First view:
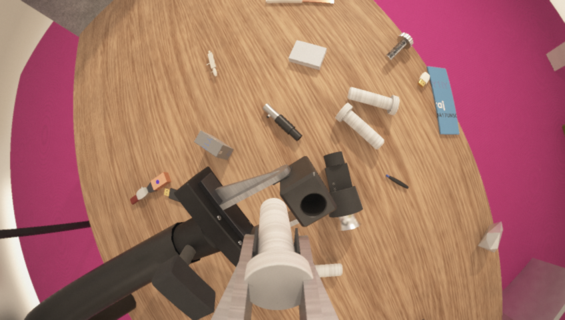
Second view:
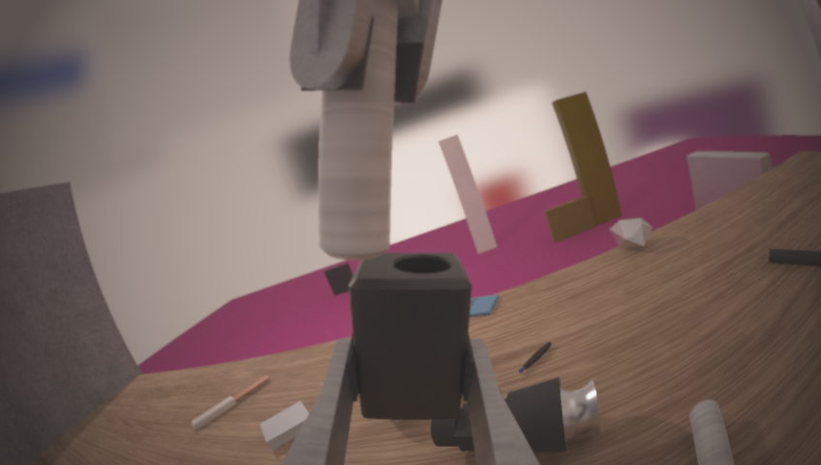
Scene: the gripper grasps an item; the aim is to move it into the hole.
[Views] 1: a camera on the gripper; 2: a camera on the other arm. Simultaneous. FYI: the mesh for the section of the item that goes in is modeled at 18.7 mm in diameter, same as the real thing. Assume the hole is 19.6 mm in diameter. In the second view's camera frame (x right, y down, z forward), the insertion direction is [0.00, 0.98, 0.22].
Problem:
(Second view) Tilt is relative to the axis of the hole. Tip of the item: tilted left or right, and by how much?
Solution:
Left by 2°
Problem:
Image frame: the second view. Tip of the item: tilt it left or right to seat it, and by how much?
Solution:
Right by 2°
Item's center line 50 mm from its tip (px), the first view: x=276, y=252
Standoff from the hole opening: 11 mm
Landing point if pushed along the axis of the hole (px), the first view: x=273, y=202
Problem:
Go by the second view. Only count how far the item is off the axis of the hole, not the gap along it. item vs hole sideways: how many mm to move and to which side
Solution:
20 mm, right
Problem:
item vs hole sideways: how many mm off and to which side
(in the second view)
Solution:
20 mm, left
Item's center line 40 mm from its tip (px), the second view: x=357, y=99
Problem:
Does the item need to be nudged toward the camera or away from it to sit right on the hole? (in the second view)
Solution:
Away from it
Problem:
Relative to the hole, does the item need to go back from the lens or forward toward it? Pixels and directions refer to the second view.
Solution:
Back from the lens, 23 mm.
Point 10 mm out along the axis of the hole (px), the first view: x=315, y=211
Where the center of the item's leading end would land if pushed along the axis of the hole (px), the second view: x=356, y=289
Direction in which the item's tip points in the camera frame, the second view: [-0.03, 0.98, 0.18]
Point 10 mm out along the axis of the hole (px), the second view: x=422, y=234
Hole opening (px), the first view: x=313, y=205
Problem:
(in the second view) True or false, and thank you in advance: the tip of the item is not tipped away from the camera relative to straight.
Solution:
True
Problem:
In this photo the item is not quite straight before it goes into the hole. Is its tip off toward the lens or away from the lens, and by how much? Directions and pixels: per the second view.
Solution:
Toward the lens, 2°
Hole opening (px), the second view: x=422, y=263
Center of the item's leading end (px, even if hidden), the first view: x=273, y=208
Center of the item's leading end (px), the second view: x=354, y=252
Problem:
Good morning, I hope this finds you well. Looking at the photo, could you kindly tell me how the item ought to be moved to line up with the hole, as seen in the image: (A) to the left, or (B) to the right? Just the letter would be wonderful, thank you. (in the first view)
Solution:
B
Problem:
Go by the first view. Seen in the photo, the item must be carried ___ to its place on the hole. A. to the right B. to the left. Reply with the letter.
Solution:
A
